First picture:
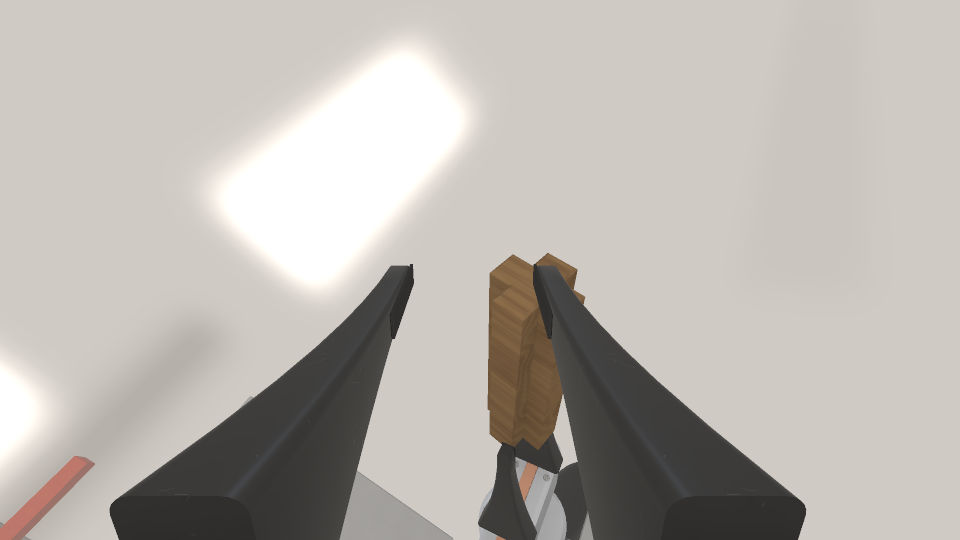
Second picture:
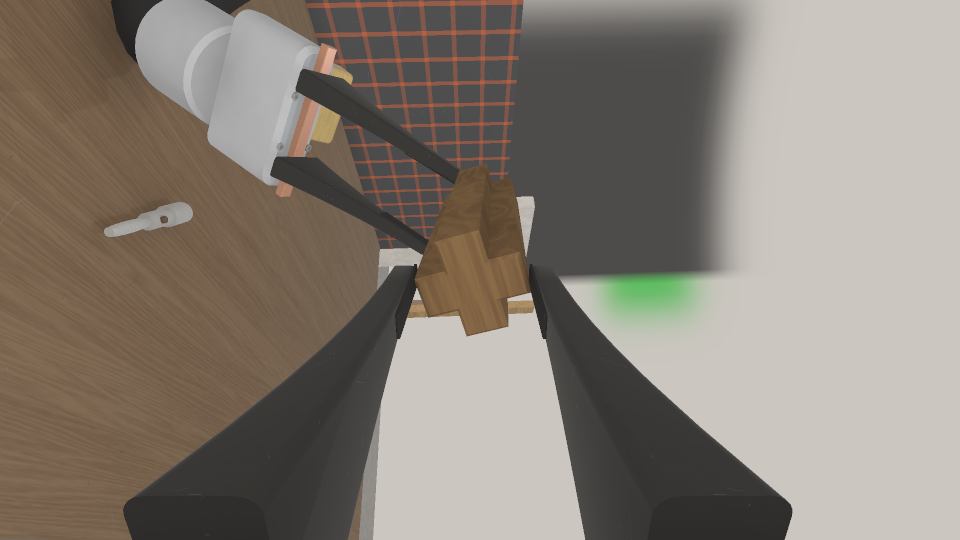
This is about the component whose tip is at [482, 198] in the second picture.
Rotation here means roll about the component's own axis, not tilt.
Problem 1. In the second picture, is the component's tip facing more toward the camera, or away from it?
Away
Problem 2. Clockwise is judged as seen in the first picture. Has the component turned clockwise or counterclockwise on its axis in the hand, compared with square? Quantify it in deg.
16.4° clockwise
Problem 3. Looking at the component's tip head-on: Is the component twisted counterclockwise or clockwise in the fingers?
Clockwise
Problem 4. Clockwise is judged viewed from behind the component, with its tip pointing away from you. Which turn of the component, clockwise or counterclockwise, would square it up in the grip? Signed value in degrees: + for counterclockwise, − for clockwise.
-16.4
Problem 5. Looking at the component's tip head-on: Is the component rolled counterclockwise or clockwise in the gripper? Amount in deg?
16.4° clockwise
